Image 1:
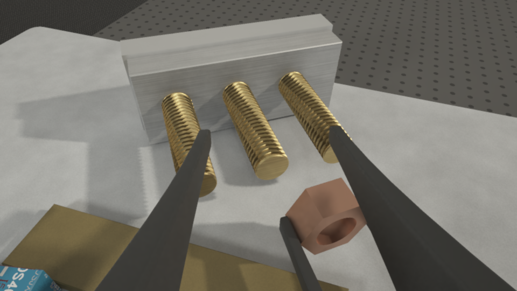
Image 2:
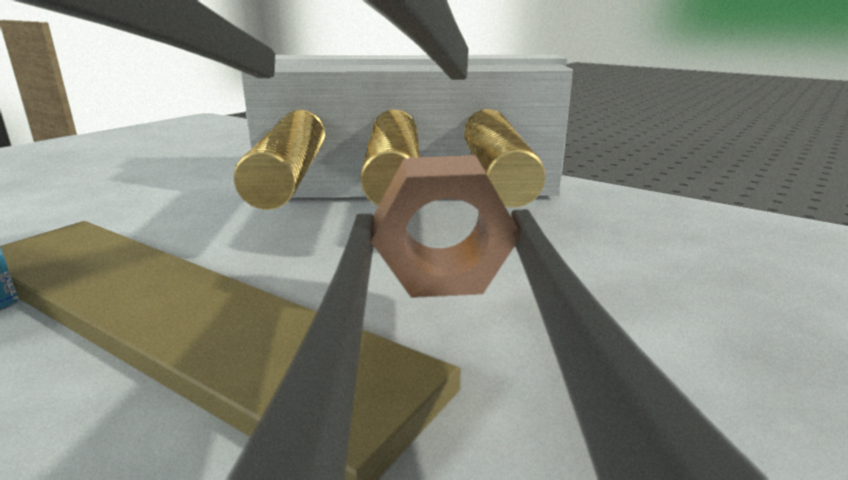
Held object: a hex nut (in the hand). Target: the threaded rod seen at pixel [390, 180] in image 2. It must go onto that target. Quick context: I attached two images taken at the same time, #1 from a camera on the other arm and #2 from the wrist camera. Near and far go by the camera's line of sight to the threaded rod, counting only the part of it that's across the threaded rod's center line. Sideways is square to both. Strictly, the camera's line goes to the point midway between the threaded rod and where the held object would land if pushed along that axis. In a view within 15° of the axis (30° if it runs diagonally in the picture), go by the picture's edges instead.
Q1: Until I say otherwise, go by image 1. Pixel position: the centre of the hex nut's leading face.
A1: [319, 203]

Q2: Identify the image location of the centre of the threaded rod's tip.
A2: [272, 168]

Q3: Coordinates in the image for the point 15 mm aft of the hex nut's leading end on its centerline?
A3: [334, 228]

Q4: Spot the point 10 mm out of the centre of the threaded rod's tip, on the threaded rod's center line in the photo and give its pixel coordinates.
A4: [279, 182]

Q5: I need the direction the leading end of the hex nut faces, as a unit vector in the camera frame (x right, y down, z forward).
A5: [-0.35, -0.66, 0.66]

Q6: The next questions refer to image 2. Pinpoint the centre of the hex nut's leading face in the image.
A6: [440, 213]

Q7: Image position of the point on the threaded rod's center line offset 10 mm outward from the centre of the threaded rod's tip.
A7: [390, 191]

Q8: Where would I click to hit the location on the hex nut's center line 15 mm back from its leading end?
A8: [446, 235]

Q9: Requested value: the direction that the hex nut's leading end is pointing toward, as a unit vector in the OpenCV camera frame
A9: [-0.06, -0.40, 0.91]

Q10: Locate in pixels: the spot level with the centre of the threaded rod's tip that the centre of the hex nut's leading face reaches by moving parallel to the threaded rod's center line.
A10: [435, 182]

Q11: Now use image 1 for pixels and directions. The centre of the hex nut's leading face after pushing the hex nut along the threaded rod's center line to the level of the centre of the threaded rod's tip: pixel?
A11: [296, 163]

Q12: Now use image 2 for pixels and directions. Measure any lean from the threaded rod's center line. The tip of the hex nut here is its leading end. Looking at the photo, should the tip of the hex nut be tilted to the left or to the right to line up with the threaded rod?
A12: To the right.

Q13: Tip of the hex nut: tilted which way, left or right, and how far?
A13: 2° to the left

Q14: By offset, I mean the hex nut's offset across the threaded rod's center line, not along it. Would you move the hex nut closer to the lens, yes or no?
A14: Yes

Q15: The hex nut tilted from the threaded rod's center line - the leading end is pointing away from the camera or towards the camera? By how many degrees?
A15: 0°

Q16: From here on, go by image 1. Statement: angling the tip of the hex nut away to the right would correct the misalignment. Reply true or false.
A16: true

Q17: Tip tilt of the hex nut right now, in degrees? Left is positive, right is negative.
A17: +2°
